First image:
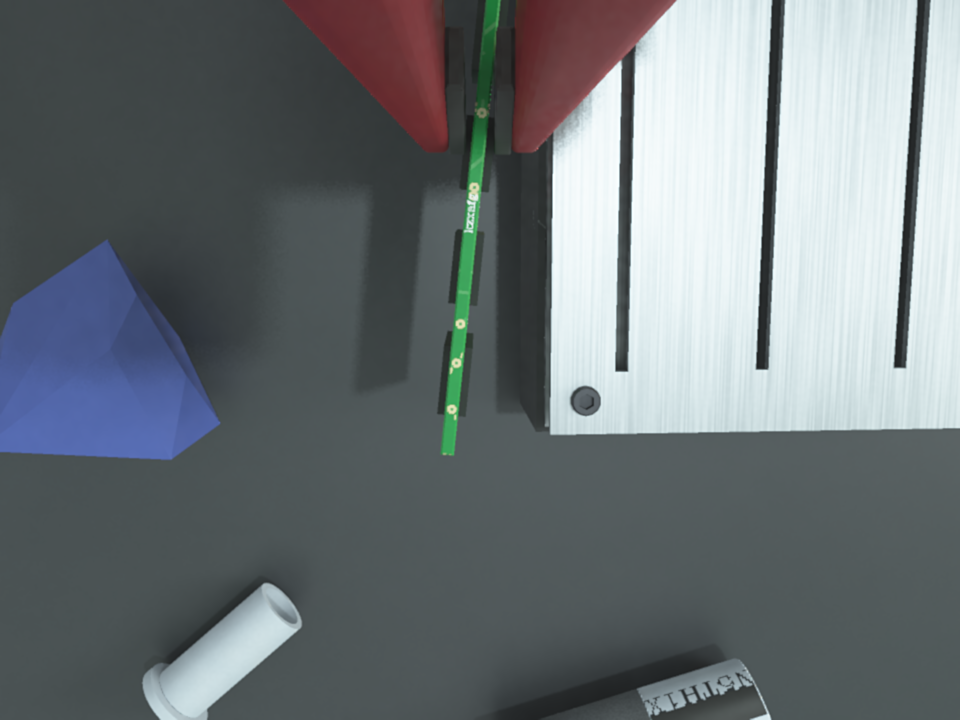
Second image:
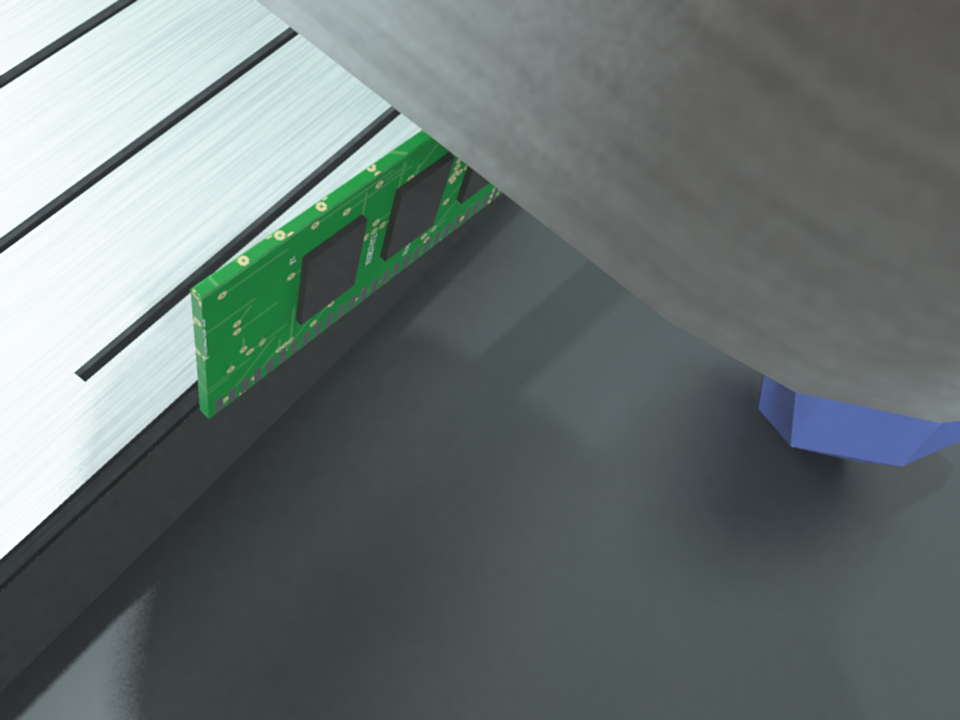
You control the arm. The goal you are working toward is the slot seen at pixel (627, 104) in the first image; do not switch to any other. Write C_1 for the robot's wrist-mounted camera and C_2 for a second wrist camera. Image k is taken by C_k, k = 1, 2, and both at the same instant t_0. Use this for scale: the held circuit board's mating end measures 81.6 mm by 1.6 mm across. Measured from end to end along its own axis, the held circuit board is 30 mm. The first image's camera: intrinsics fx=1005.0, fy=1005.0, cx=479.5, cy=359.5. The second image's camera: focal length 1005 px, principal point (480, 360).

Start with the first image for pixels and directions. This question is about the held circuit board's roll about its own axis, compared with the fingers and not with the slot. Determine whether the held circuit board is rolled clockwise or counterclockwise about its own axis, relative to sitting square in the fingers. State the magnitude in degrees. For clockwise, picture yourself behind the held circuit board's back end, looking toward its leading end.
clockwise, 6°

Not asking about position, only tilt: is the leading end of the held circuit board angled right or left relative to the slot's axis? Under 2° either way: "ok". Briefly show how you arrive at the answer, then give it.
Leading end at (481, 127)
30 mm back along its center line: (482, 108)
If it were straight, that would be at (500, 108)
The difference has a component of 18.6 px left
At about 8.73 px/mm, that's 18.6 / 8.73 = 2.1 mm
Its back end leans asin(2.1 / 30) = 4° that way, so its leading end points right
Final answer: right

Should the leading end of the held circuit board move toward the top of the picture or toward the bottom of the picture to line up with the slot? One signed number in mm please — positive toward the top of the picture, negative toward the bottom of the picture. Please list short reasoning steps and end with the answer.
Leading end at (481, 127), slot at (627, 104)
Gap along the axis ≈ 7.2 mm
Pushed straight in, it lands at (478, 130)
Its miss has a component of 27.2 px toward the bottom of the picture
Scale that way ≈ 6.78 px/mm
Offset = 27.2 / 6.78 = 4.0 mm
Final answer: +4.0

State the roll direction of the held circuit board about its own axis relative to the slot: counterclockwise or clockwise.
clockwise
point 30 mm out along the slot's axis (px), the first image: (680, 81)
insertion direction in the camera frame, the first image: [-0.07, -0.16, 0.99]
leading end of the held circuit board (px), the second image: (436, 237)
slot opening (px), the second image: (295, 195)
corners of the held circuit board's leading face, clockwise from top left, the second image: (212, 401), (603, 103), (610, 110), (221, 410)
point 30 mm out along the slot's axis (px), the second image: (294, 45)
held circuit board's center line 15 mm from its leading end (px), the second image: (456, 174)
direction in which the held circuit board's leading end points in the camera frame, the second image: [-0.21, 0.43, 0.88]
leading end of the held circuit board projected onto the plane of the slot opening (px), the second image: (430, 266)

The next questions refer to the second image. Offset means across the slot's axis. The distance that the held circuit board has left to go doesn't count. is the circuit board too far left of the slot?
no
